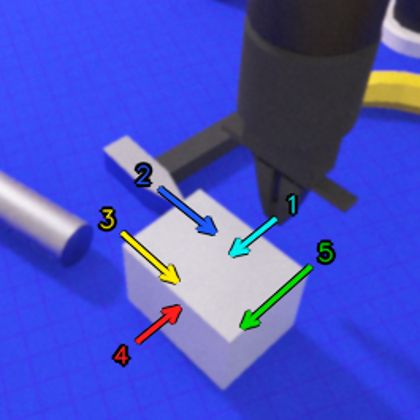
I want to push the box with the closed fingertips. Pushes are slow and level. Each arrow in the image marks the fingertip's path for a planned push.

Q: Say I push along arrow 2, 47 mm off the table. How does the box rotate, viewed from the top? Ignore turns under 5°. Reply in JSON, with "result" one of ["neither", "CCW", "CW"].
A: {"result": "CW"}

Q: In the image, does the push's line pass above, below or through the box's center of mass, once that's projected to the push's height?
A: Above it

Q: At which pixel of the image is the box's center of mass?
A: [211, 286]
